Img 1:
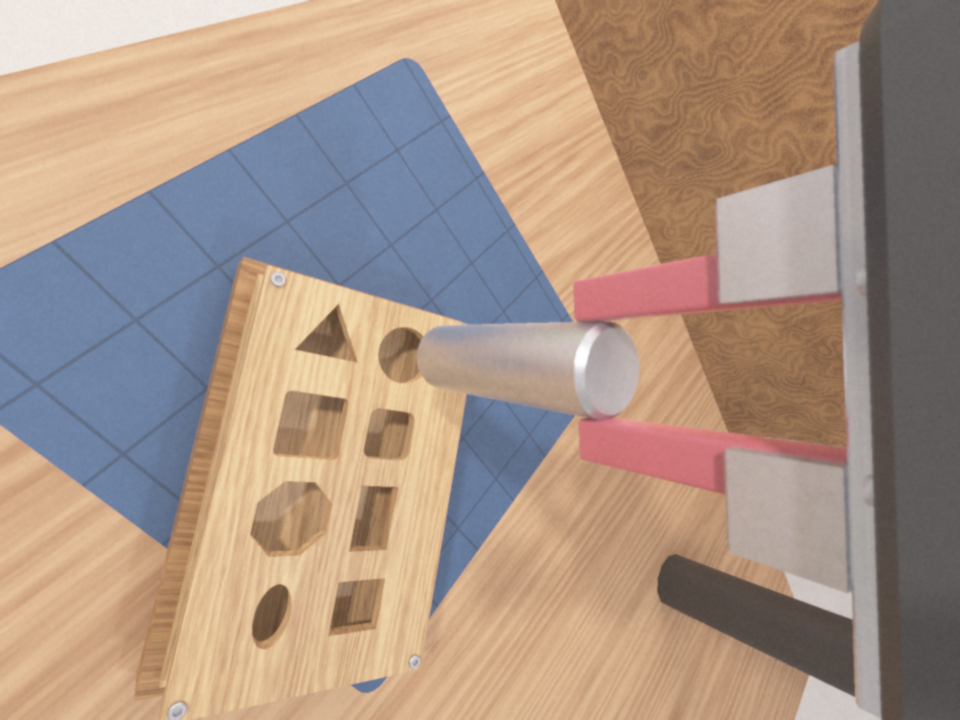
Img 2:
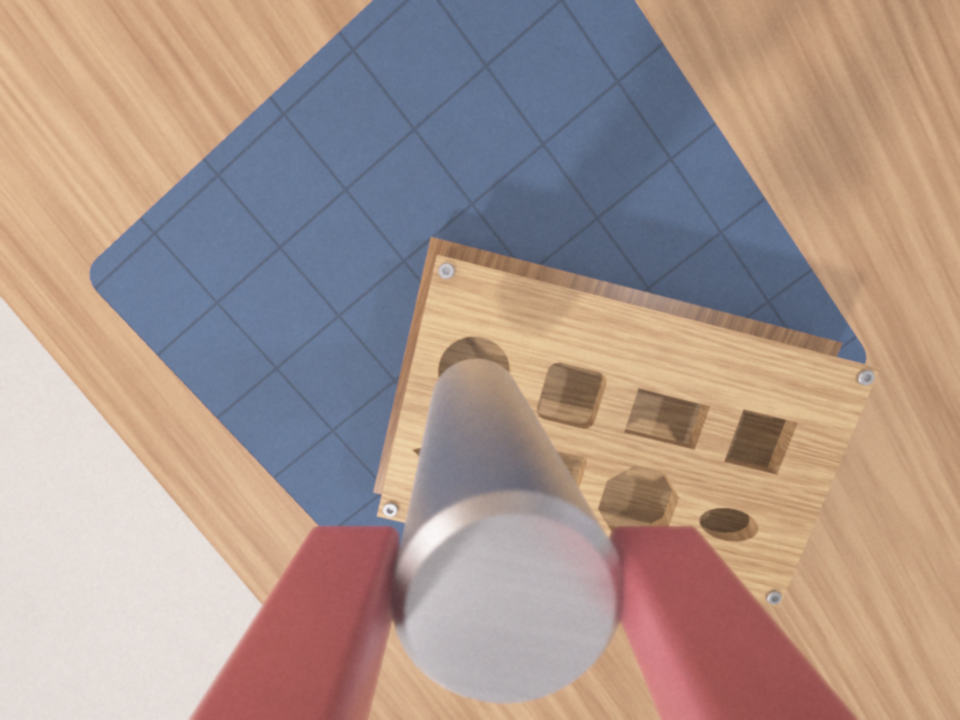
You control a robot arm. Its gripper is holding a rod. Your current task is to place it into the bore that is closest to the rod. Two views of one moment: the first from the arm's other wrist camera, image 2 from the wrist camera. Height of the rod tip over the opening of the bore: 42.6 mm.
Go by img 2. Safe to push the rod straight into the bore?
Not yet. Tilt the rod's rear end 3° to the left, pivoting on its tip. Shift the rod 1.0 mm to the left. Then guide it straight in.
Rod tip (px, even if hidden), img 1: (442, 356)
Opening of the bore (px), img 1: (405, 355)
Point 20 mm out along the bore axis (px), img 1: (421, 355)
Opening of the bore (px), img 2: (474, 372)
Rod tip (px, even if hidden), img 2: (475, 401)
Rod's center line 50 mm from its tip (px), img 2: (485, 458)
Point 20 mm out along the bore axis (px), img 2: (473, 383)
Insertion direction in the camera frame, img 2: [0.00, -0.18, 0.98]
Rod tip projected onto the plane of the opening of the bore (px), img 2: (476, 373)
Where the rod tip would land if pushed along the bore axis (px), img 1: (404, 357)

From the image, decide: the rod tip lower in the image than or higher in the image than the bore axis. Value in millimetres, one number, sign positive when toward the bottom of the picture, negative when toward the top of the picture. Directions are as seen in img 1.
1.0

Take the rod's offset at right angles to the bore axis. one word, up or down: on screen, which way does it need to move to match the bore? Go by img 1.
up
